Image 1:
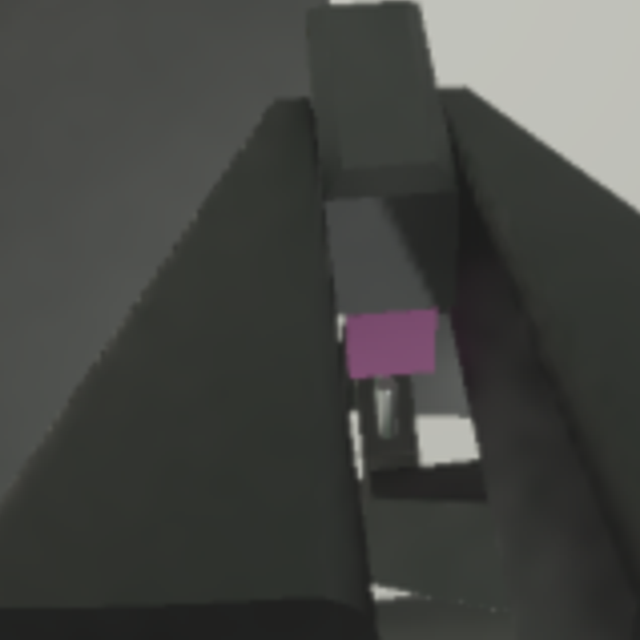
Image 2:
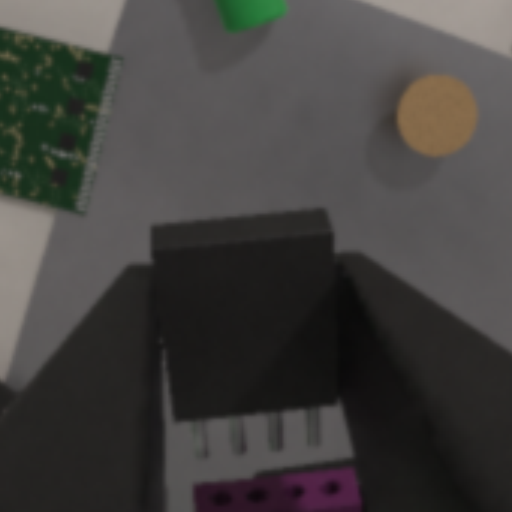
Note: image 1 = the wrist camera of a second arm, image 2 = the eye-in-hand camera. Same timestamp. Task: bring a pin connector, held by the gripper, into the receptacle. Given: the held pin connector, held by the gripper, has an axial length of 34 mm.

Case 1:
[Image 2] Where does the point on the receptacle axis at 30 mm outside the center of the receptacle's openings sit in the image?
x=262, y=312
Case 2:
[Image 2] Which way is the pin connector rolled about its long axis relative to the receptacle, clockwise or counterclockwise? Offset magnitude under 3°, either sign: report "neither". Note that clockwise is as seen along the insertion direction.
neither
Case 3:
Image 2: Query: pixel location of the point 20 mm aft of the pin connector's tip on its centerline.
x=248, y=328
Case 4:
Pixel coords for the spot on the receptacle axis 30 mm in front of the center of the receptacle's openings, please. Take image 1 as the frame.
x=384, y=462
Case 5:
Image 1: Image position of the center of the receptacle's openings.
x=380, y=287
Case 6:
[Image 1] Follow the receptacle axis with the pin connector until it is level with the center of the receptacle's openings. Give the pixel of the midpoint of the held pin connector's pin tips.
x=378, y=273
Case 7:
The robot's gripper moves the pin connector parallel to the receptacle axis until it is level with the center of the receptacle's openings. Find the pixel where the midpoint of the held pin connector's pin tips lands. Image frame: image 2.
x=261, y=493
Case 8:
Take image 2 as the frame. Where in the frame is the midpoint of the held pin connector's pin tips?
x=257, y=449
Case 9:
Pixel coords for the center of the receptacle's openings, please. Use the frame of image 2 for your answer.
x=275, y=492
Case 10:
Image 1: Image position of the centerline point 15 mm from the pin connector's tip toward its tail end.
x=384, y=413
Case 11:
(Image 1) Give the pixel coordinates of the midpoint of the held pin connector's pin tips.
x=379, y=327
